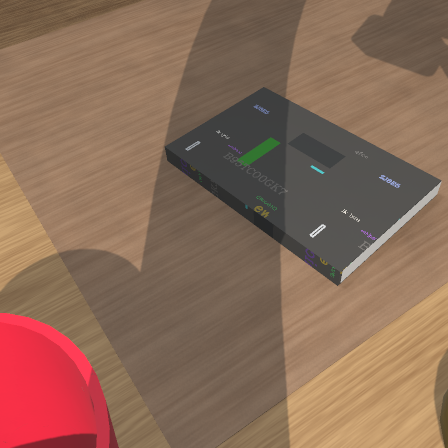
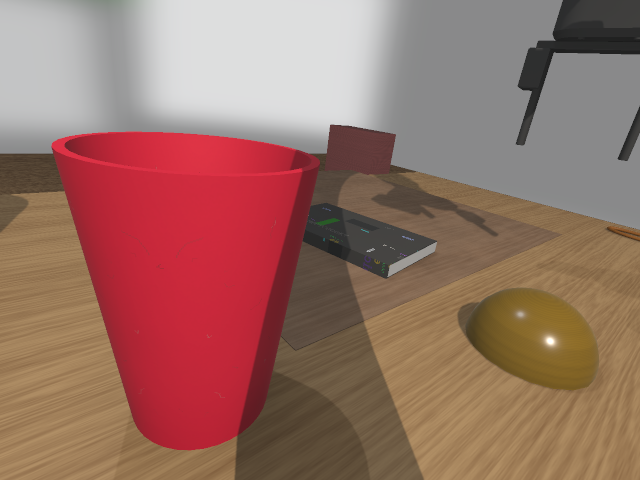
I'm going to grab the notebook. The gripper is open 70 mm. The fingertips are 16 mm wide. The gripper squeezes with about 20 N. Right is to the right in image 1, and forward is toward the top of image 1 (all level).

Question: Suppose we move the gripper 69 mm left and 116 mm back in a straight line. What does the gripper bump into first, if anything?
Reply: Nothing
